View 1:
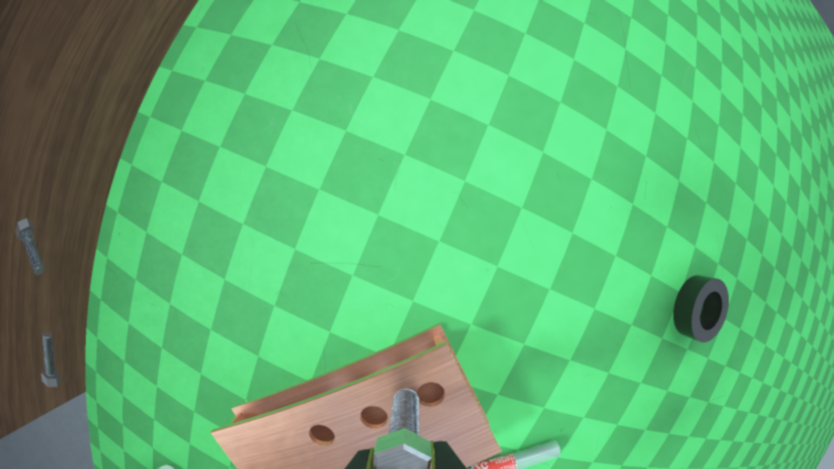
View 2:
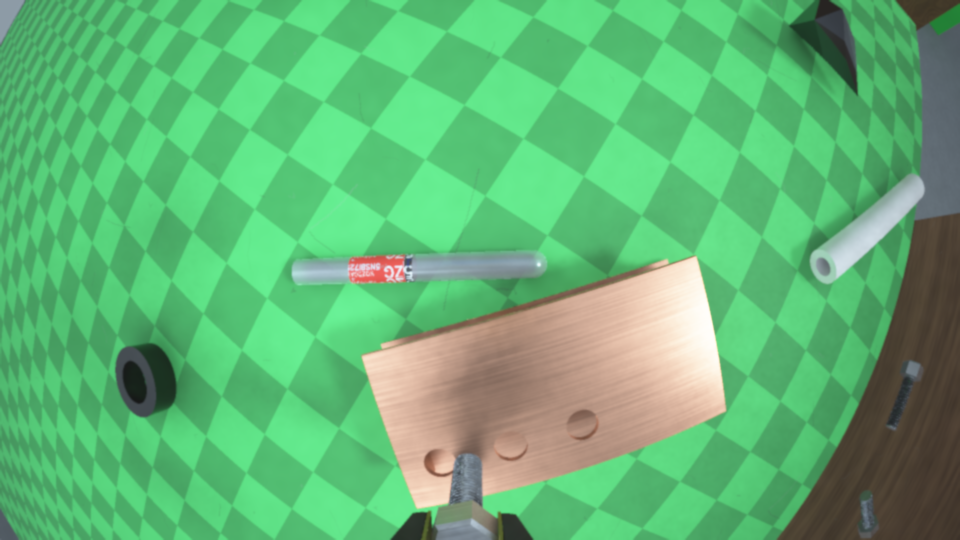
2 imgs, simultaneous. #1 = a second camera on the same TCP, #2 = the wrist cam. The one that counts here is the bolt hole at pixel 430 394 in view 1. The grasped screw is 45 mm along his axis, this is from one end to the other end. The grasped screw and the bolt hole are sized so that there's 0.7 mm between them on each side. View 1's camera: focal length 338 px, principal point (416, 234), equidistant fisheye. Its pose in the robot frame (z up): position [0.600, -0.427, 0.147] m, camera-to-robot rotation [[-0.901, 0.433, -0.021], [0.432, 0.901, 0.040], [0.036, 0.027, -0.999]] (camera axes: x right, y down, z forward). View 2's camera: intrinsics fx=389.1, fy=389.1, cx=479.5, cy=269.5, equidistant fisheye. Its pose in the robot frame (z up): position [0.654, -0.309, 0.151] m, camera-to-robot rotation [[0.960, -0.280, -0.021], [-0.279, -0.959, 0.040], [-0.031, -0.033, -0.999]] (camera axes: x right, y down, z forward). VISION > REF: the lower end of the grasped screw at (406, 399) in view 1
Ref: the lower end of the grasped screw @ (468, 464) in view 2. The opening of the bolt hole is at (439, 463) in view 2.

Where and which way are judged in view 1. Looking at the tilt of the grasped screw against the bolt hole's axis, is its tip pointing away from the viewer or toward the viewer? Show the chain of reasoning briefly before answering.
If it were straight, the grasped screw would be seen about 29° from end-on
It's seen about 28° from end-on
Its rear end leans 29 - 28 = 1° toward the viewer, so its tip points away from the viewer
Answer: away

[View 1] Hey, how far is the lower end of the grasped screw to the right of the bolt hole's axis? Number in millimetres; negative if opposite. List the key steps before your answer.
Tip at (406, 399), bolt hole at (430, 394)
Gap along the axis ≈ 0.4 mm
Pushed straight in, it lands at (406, 398)
Its miss has a component of 24.7 px to the left
Scale that way ≈ 2.57 px/mm
Offset = 24.7 / 2.57 = 9.6 mm
Answer: -9.6

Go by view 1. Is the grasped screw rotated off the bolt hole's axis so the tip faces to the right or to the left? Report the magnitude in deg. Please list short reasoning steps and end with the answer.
Tip at (406, 399)
30 mm back along its center line: (403, 441)
If it were straight, that would be at (407, 443)
The difference has a component of 3.3 px to the left
At about 3.23 px/mm, that's 3.3 / 3.23 = 1.0 mm
Its rear end leans asin(1.0 / 30) = 2° that way, so its tip points to the right
Answer: right, 2 deg
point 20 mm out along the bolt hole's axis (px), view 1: (435, 421)
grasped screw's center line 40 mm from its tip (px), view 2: (463, 536)
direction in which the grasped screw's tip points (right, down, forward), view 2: [0.00, 0.00, 1.00]
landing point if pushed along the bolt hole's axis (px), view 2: (468, 464)

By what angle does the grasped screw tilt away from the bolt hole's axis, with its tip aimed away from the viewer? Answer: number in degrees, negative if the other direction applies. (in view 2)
-1

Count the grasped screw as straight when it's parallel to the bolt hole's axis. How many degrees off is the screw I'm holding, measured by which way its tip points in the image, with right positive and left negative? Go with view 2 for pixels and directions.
-2°

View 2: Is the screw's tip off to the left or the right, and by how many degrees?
The left, 2°
